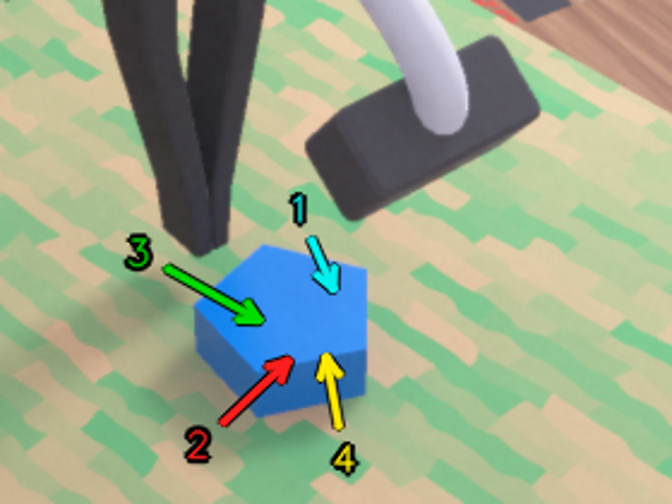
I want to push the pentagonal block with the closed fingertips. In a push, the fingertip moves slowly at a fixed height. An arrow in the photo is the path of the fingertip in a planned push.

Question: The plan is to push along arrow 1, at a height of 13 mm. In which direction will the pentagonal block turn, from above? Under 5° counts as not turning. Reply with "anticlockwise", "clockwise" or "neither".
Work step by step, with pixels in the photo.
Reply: The push goes from (311, 239) to (333, 288).
In the photo, it goes mostly down.
The center of mass is at (289, 330). Projected to the push's height, it's at (289, 323).
The push's line passes right of the center of mass.
Pushing down, right of the center of mass, turns it clockwise.
Answer: clockwise
